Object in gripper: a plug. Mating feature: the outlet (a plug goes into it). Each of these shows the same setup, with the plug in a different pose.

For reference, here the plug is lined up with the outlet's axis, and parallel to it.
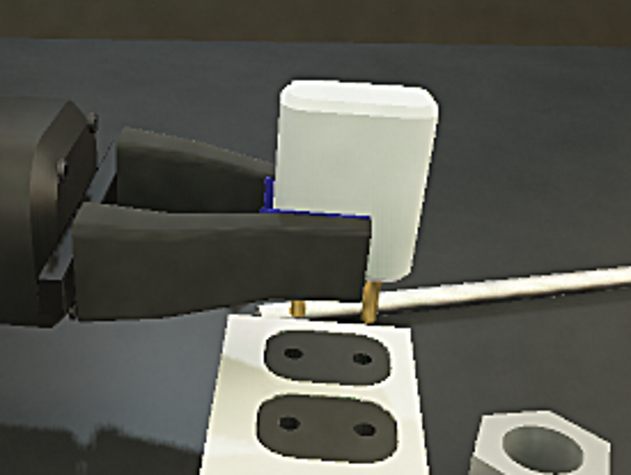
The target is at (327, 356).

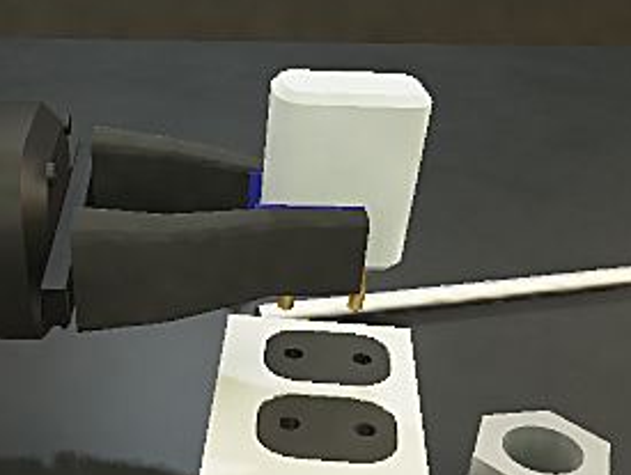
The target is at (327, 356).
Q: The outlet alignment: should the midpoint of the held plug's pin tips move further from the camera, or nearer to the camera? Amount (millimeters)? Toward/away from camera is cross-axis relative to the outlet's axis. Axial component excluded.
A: 0 mm
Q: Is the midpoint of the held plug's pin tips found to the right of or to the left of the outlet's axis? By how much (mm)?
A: 4 mm left
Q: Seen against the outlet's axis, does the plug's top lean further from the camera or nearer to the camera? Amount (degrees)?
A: 2° nearer
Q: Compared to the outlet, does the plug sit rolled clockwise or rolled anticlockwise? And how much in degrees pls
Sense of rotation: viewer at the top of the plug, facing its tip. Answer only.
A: 11° anticlockwise
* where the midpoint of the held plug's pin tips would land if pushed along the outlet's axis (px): (314, 354)

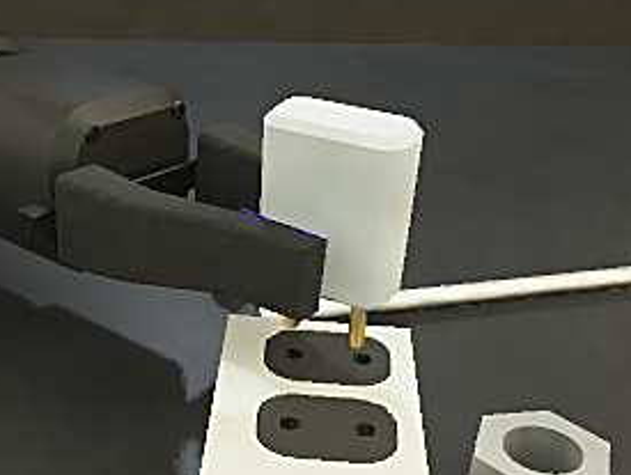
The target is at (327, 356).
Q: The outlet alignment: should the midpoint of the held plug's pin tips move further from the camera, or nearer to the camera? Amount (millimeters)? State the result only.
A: 3 mm further
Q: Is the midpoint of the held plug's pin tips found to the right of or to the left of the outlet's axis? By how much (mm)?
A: 2 mm left
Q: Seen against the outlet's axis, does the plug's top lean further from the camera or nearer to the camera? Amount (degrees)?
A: 2° nearer
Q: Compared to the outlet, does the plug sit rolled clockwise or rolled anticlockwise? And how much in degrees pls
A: 24° clockwise
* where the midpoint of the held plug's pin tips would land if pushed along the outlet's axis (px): (319, 360)

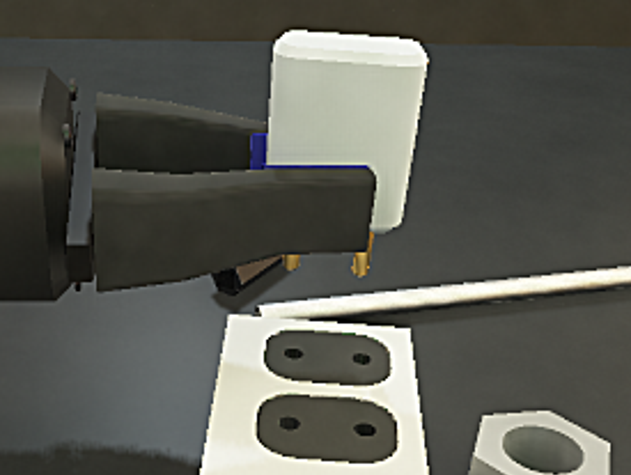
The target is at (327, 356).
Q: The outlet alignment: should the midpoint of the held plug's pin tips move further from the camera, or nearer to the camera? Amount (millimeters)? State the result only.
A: 12 mm nearer
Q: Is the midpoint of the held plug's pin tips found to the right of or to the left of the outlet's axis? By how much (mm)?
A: 3 mm left
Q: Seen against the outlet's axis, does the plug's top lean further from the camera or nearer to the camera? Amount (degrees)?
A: 0°
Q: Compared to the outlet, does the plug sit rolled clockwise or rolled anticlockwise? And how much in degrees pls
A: 1° clockwise
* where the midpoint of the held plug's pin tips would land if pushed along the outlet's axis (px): (318, 333)

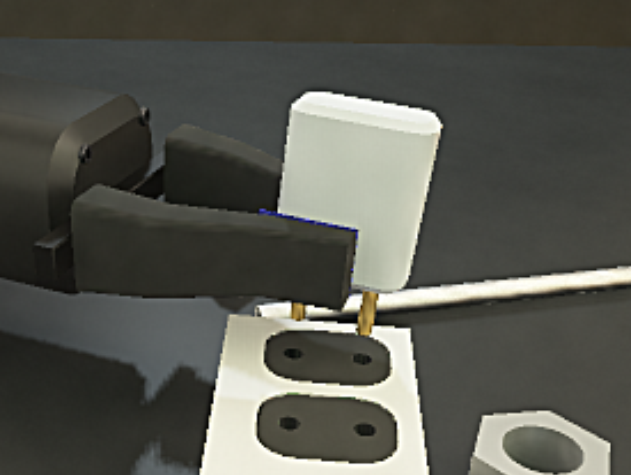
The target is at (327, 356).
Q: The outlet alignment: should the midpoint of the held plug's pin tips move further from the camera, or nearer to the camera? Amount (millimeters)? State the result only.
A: 5 mm nearer
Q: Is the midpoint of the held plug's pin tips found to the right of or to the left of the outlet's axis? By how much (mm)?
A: 0 mm
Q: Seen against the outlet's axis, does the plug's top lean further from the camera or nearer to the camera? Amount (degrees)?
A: 5° further
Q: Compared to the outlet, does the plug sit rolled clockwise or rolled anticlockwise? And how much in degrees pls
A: 14° clockwise
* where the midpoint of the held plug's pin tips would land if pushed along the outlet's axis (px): (327, 346)

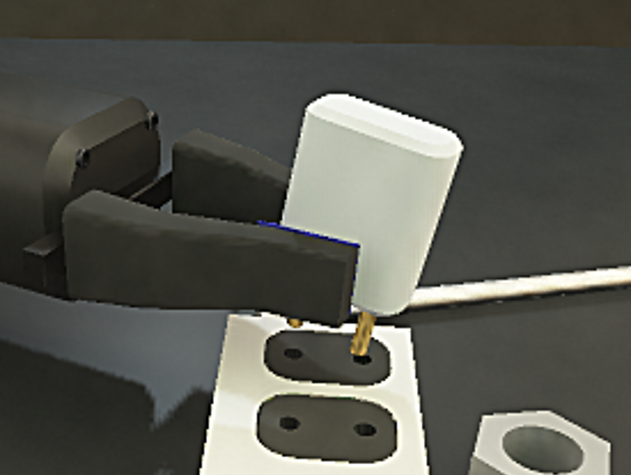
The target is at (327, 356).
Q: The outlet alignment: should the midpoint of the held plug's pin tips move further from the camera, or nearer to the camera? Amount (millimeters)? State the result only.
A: 6 mm further
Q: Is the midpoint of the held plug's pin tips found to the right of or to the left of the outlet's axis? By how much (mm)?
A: 1 mm left
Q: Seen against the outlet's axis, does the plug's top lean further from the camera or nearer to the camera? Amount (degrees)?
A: 2° further
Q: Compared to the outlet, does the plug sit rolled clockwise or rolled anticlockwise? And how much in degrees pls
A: 25° clockwise
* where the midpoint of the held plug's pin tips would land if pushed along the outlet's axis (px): (322, 366)

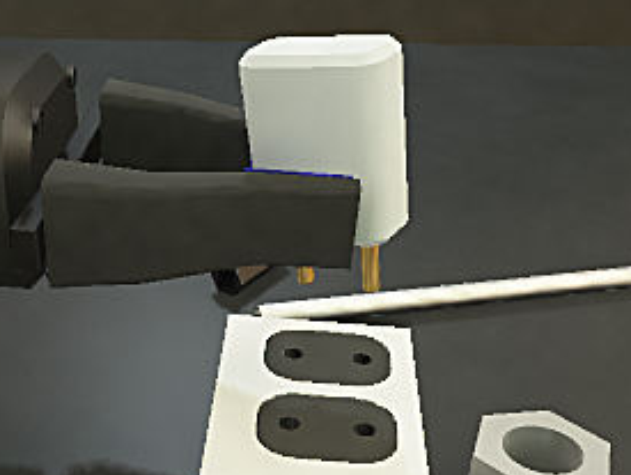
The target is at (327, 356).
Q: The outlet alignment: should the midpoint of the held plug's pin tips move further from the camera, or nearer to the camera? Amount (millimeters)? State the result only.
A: 3 mm further
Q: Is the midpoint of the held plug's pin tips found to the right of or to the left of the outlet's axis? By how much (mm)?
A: 1 mm right
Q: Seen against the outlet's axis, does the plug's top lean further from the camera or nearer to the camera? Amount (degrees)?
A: 0°
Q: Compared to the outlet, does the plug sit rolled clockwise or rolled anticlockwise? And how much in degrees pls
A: 27° clockwise
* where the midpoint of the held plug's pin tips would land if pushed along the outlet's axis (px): (328, 362)

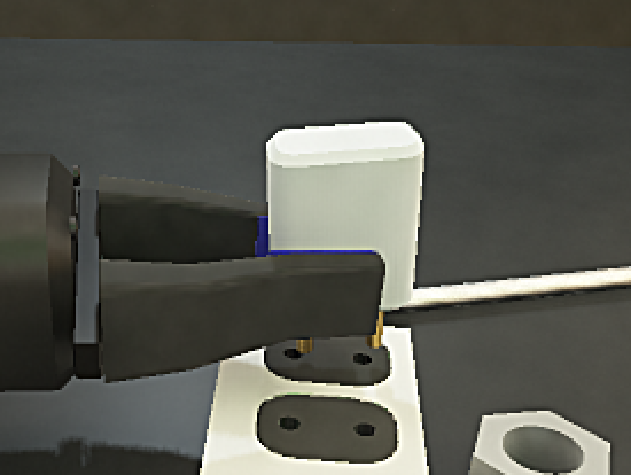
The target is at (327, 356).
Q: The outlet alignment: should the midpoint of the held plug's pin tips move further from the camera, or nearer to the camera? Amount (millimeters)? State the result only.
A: 1 mm further
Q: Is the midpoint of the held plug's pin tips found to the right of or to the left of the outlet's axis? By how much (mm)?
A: 3 mm right
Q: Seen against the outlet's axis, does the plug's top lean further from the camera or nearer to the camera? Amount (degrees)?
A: 4° nearer
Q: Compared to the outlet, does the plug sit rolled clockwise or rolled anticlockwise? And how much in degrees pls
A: 8° anticlockwise
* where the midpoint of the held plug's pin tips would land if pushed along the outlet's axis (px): (337, 359)
